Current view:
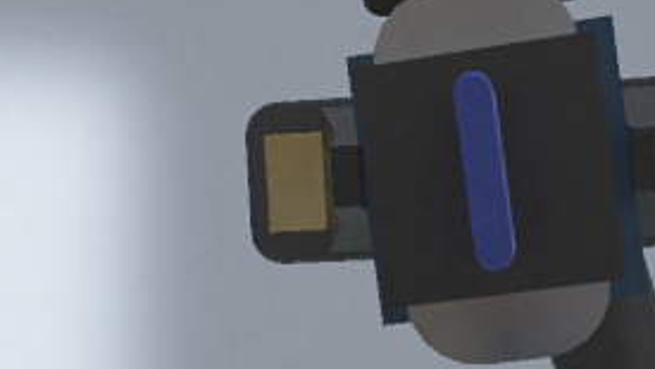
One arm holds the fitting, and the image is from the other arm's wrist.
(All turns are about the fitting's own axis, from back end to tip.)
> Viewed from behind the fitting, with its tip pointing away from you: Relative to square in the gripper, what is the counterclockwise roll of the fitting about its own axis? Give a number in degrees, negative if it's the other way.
-5
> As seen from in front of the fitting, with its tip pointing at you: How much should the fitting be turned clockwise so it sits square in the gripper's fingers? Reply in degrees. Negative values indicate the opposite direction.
5
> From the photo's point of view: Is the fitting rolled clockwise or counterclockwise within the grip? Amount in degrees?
Counterclockwise, 5°
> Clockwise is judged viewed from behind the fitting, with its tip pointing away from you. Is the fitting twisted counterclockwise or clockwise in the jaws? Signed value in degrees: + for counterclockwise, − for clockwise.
-5
